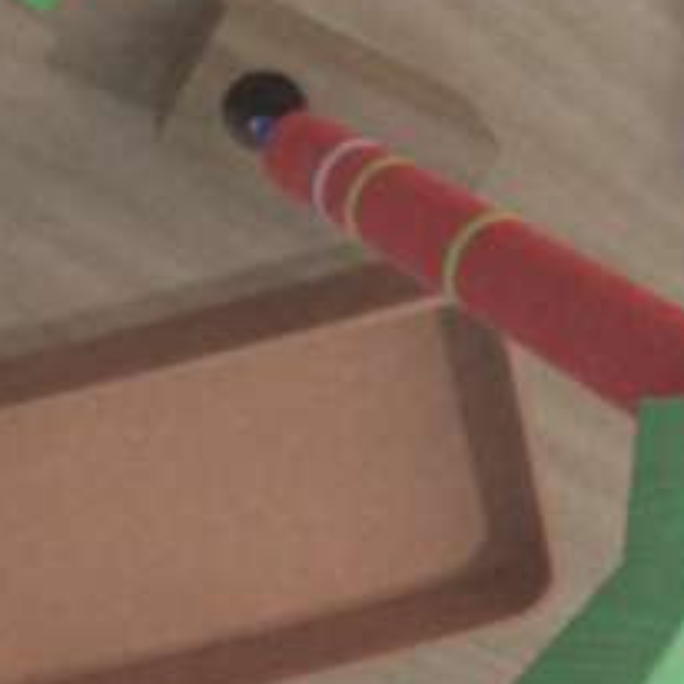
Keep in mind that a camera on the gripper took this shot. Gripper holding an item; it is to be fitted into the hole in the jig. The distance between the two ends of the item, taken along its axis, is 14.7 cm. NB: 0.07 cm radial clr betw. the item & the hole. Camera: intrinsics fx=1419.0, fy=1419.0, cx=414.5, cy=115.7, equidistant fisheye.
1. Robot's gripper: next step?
Swing the item's tail end 21° left, pivoting on its leading end. Shift the item 2.1 mm right and 0.5 mm to the near side. Then guide it straight in.
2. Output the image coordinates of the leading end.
(253, 123)
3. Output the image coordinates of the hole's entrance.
(263, 113)
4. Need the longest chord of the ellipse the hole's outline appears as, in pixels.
86 px
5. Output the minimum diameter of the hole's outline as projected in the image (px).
80 px
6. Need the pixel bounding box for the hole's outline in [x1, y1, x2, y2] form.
[220, 72, 305, 153]
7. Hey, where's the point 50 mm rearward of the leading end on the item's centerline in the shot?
(395, 207)
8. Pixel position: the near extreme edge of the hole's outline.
(254, 73)
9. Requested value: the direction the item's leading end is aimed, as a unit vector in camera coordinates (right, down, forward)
[-0.52, -0.25, 0.81]
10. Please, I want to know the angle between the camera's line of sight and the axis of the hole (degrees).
20°
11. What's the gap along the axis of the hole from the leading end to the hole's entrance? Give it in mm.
2.8 mm
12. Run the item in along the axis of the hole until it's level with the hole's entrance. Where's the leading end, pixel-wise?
(252, 118)
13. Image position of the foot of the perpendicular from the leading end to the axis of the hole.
(264, 118)
